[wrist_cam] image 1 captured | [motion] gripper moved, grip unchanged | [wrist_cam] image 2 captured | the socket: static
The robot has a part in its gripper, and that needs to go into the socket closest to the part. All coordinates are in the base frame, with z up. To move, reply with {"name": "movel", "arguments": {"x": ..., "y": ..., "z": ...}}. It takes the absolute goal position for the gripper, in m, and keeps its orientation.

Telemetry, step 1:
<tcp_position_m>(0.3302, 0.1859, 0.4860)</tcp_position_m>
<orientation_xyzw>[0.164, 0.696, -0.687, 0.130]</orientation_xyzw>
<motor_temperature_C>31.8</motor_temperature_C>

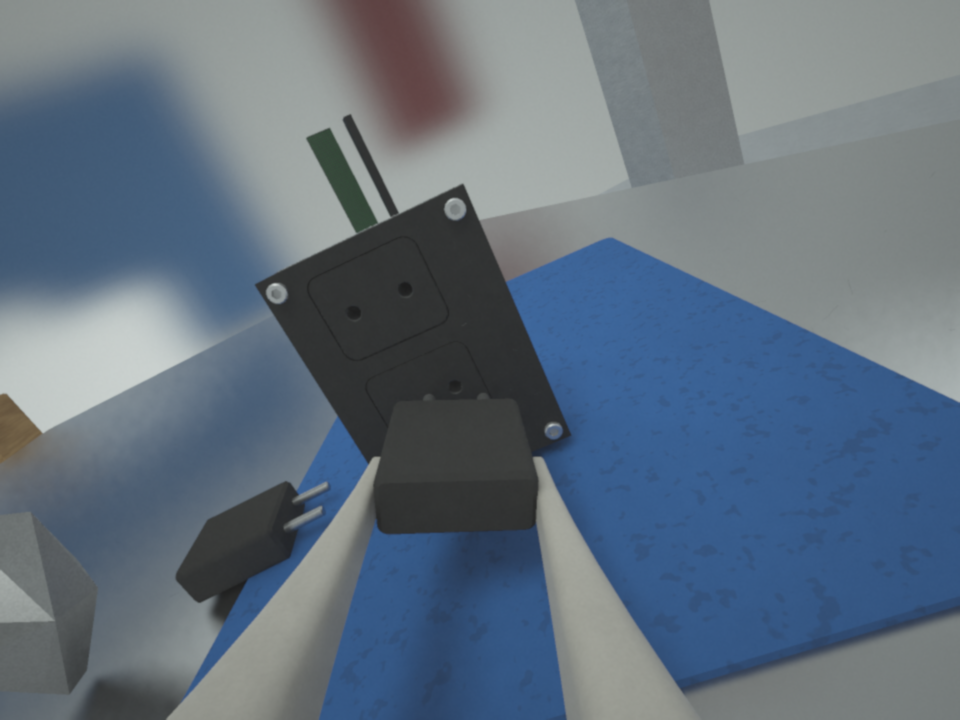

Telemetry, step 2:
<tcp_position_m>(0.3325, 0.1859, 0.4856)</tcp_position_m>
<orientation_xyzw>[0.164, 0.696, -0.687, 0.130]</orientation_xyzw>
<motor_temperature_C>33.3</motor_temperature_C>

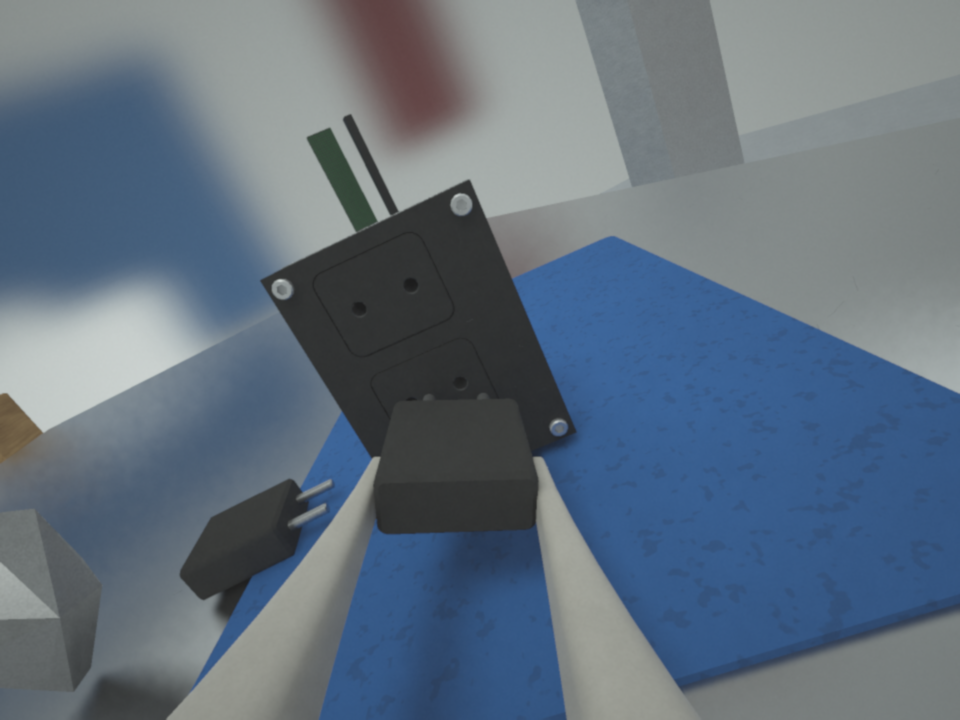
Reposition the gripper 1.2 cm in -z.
{"name": "movel", "arguments": {"x": 0.3325, "y": 0.1859, "z": 0.4736}}
